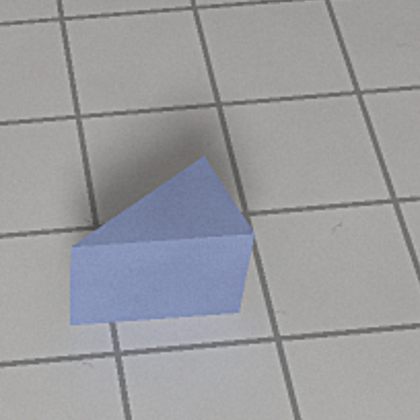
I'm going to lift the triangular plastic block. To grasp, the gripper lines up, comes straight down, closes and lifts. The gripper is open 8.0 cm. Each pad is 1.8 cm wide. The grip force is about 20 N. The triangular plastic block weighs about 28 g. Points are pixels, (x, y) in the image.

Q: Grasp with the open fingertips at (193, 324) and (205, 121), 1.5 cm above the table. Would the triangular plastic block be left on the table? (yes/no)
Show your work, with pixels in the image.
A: Way in: clear.
The fingers overlap it by 2.4 cm from their tips.
Width at the pads: 3.2 cm
Once gripped, the pads press on it about 5° from head-on.
Weight: about 28 g
Center of mass: (172, 253), 1.0 cm horizontally from the middle of where it's gripped
The pads can hold that.
Answer: no
